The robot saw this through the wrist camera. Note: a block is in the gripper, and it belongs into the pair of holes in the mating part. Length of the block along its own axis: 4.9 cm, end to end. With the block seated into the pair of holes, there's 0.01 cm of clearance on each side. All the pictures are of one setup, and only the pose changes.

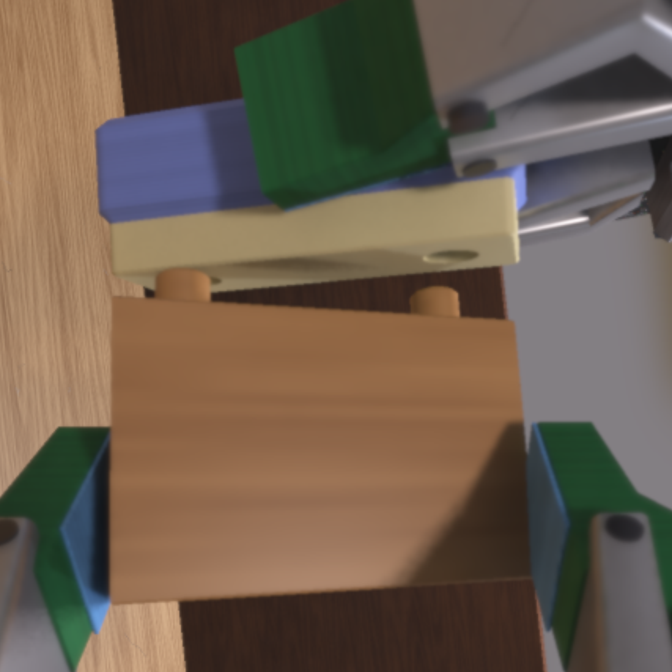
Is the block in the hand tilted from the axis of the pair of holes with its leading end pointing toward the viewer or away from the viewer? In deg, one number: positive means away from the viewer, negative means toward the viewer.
11
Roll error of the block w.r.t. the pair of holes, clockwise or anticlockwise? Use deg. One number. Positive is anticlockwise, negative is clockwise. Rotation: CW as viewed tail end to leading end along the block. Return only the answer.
-32
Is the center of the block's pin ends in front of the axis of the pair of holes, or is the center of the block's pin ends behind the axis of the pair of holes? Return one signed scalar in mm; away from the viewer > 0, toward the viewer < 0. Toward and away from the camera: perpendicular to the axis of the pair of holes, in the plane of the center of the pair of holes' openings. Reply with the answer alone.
3.5
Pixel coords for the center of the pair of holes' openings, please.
(318, 269)
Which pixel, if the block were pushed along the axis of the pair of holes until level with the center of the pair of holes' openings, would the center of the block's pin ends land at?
(314, 274)
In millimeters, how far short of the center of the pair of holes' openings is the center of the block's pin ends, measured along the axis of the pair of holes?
1.8 mm

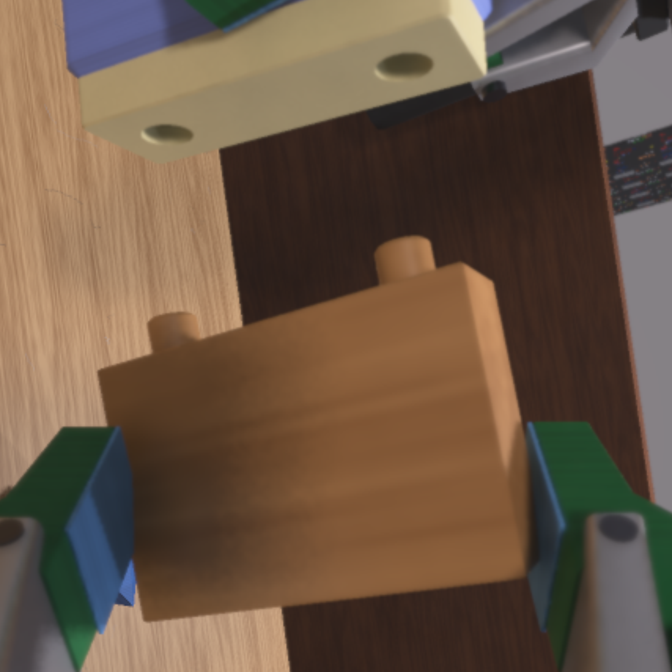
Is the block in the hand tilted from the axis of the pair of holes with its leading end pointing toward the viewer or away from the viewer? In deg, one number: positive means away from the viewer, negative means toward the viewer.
3
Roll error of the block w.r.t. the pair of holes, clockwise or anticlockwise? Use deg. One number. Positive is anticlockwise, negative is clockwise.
0
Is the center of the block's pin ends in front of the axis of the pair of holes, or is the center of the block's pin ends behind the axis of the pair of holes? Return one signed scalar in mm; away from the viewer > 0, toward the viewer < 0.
1.5
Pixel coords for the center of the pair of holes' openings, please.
(277, 103)
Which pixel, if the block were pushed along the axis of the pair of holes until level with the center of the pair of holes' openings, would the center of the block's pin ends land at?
(264, 108)
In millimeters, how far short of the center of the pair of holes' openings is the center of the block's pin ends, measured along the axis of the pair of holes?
27.5 mm

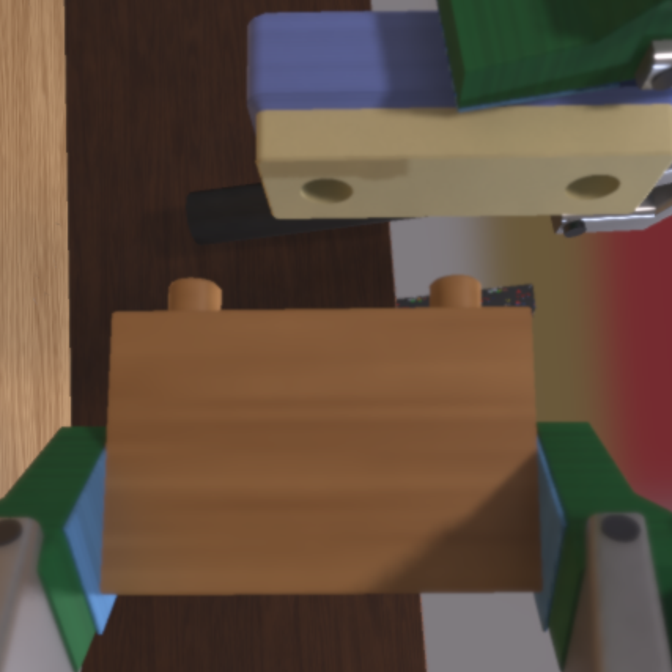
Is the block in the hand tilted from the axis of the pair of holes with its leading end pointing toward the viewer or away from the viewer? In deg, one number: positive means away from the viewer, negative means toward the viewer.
0
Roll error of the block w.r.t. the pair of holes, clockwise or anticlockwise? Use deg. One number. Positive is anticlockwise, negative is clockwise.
0
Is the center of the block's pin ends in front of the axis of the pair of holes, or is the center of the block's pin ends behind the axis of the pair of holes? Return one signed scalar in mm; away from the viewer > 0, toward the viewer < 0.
3.6
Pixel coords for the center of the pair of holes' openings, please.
(459, 189)
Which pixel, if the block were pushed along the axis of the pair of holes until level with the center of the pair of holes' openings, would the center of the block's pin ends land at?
(324, 203)
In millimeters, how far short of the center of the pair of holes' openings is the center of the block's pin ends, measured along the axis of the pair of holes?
13.8 mm

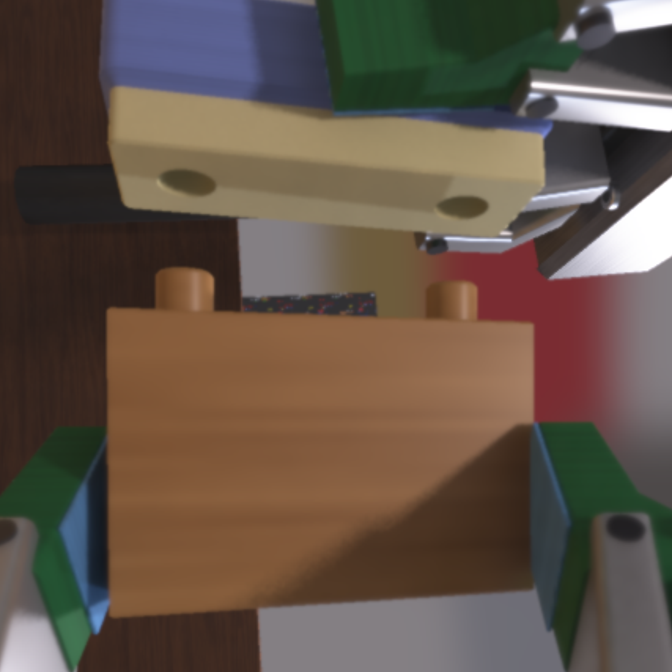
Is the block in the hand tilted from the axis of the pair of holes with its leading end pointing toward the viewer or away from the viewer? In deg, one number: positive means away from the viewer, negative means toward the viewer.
-9
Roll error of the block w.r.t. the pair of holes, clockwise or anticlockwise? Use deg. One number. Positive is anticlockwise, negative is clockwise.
-3
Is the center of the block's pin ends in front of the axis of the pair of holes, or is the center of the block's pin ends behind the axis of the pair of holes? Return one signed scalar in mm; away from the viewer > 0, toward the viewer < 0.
4.6
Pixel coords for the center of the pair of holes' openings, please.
(329, 196)
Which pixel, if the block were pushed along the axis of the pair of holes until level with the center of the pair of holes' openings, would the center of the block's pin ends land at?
(323, 210)
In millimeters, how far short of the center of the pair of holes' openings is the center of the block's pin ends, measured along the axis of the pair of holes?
11.3 mm

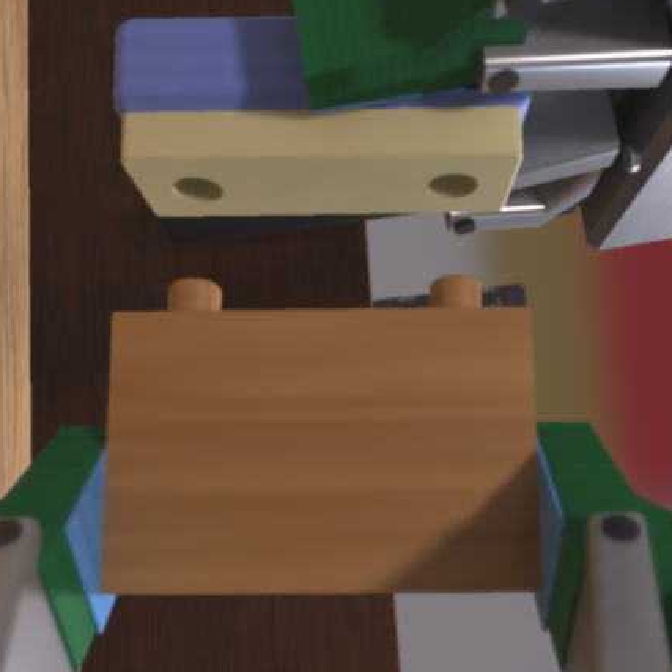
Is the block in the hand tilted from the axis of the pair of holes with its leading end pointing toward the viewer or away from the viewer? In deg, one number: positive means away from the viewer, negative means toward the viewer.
0
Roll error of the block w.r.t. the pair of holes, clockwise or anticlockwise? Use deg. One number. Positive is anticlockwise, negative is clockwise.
0
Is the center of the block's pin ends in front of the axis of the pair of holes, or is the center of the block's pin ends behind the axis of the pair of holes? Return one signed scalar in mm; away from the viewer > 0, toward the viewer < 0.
0.0
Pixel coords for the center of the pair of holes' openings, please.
(324, 188)
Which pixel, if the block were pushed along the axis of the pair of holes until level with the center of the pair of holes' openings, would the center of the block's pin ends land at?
(324, 188)
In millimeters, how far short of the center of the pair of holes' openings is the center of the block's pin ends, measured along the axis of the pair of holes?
16.5 mm

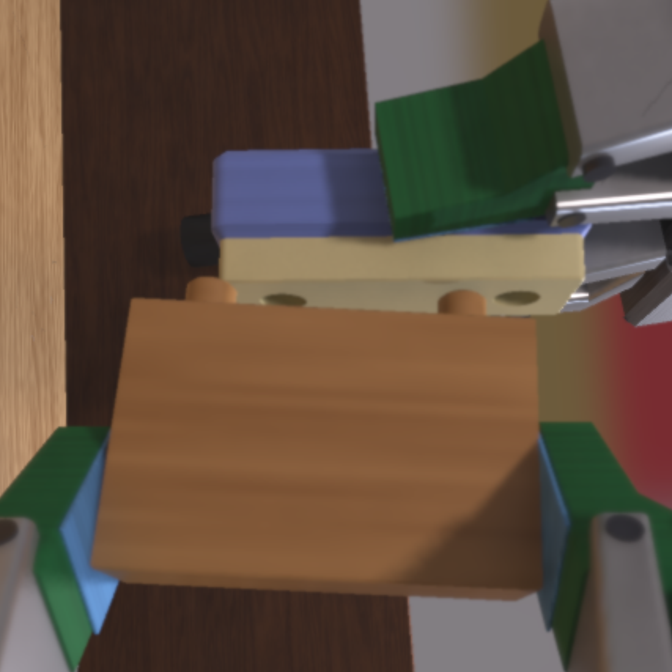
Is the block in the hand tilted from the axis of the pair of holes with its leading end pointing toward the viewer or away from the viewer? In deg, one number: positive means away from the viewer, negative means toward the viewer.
9
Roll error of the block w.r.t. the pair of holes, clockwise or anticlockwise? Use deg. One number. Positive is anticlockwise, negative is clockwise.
-2
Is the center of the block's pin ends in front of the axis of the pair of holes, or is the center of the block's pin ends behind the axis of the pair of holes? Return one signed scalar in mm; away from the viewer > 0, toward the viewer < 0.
-9.1
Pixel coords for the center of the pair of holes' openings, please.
(399, 300)
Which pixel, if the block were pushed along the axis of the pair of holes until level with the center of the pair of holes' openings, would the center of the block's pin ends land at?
(337, 282)
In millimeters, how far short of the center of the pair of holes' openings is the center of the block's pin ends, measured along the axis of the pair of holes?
1.9 mm

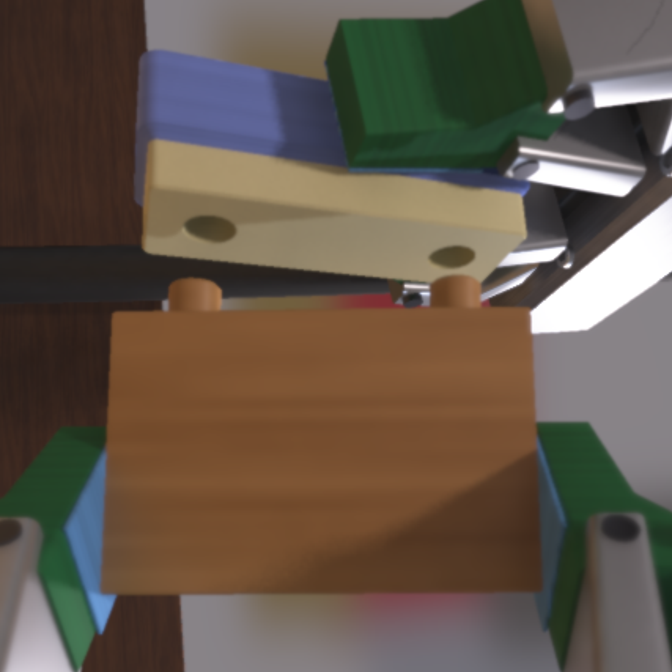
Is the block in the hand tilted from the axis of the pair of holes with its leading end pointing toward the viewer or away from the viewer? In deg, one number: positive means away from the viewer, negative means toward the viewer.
-7
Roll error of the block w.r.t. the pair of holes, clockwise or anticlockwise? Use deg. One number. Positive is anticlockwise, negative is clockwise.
19
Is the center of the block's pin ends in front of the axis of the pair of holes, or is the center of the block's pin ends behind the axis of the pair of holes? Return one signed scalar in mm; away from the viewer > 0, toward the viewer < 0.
-2.0
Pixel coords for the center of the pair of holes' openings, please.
(337, 244)
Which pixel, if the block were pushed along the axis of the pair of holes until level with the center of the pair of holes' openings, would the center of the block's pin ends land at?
(322, 239)
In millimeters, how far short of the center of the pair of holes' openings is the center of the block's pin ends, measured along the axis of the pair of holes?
8.2 mm

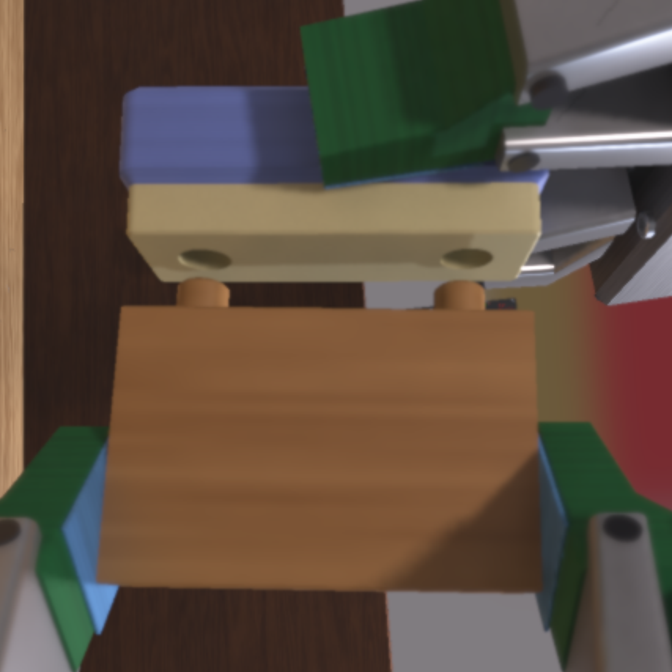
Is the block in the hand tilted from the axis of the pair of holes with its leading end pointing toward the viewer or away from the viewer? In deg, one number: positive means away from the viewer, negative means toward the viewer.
3
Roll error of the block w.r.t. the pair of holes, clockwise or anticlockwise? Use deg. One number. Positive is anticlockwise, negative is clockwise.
1
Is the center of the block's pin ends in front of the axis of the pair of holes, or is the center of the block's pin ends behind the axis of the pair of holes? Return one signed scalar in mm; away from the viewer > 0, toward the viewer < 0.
3.4
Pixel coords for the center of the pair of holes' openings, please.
(335, 259)
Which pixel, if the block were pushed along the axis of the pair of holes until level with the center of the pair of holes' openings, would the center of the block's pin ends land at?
(331, 267)
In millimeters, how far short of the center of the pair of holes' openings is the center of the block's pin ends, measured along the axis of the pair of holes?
3.4 mm
